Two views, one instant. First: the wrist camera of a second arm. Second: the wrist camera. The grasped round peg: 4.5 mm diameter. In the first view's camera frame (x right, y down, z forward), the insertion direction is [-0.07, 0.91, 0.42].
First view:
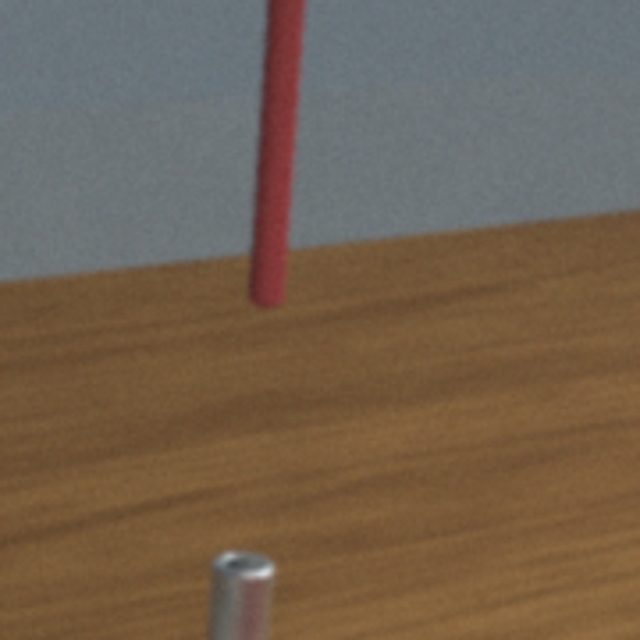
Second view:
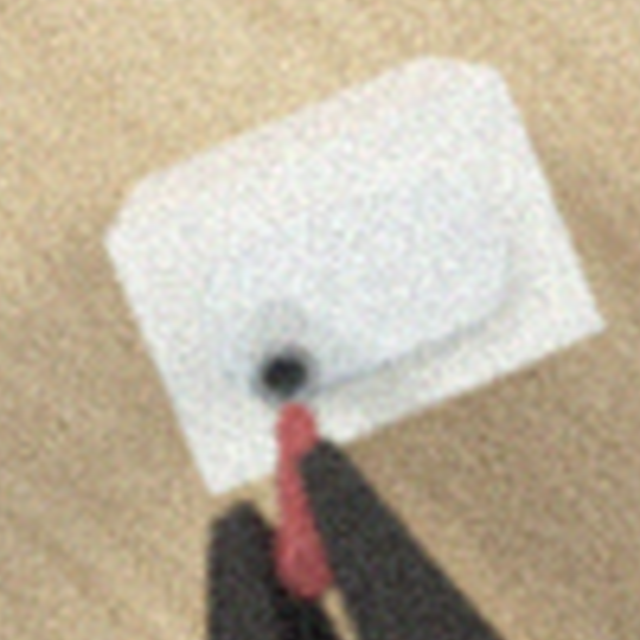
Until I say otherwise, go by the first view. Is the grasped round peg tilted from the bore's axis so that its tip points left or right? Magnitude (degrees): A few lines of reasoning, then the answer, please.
Tip at [265, 303]
30 mm back along its center line: [282, 61]
If it were straight, that would be at [282, 61]
The difference has a component of 0.4 px left
At about 8.27 px/mm, that's 0.4 / 8.27 = 0.0 mm
Its rear end leans asin(0.0 / 30) = 0° that way
=> 0°
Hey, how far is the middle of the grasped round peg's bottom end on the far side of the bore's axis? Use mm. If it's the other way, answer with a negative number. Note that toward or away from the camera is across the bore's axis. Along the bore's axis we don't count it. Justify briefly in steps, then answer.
Tip at [265, 303], bore at [243, 562]
Gap along the axis ≈ 35.3 mm
Pushed straight in, it lands at [247, 564]
Its miss has a component of 1.1 px toward the camera
Scale that way ≈ 2.74 px/mm
Offset = 1.1 / 2.74 = 0.4 mm
=> -0.4
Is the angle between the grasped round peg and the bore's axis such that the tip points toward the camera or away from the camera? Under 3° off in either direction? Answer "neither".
neither
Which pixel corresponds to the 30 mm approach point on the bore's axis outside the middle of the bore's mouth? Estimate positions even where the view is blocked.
[258, 343]
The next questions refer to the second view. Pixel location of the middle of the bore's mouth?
[285, 376]
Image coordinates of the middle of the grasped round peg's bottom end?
[295, 425]
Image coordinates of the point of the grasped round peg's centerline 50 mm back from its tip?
[308, 539]
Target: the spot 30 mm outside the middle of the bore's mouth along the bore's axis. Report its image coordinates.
[291, 421]
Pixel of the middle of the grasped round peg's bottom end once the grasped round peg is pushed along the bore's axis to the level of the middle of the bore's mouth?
[288, 371]
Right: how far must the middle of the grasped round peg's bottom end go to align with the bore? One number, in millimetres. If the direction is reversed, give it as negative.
-0.3
